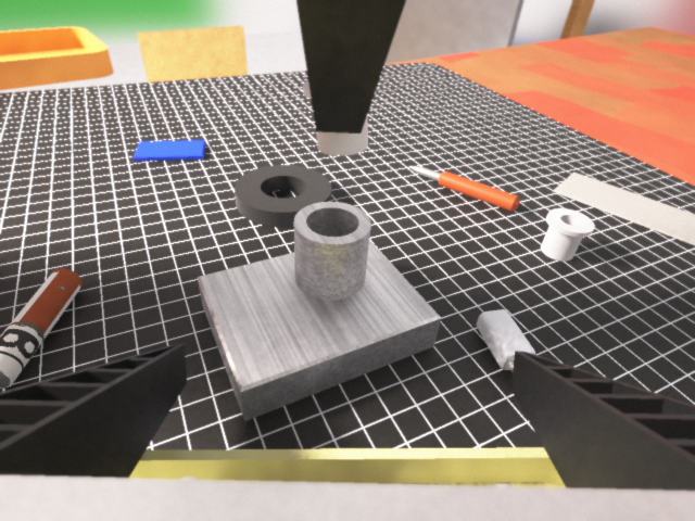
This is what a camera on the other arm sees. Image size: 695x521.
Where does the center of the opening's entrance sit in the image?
(332, 221)
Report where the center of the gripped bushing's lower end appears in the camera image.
(342, 146)
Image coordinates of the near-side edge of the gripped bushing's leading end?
(342, 155)
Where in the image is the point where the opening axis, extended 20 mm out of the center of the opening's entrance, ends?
(335, 164)
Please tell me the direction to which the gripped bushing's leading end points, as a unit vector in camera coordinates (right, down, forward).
[0.04, 0.81, 0.58]
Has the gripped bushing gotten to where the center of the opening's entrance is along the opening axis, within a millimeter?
no
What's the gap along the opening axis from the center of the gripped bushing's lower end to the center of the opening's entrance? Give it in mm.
26 mm
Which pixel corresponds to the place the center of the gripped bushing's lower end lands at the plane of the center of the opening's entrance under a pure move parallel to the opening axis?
(338, 222)
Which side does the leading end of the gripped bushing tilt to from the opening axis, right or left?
right
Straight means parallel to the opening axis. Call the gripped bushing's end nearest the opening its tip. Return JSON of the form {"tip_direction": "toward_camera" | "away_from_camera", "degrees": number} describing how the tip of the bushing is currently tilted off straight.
{"tip_direction": "toward_camera", "degrees": 3}
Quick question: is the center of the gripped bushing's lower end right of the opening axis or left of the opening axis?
right
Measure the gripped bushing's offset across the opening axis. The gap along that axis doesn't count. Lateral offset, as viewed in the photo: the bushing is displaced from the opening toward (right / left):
Right
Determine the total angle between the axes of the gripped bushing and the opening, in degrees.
7
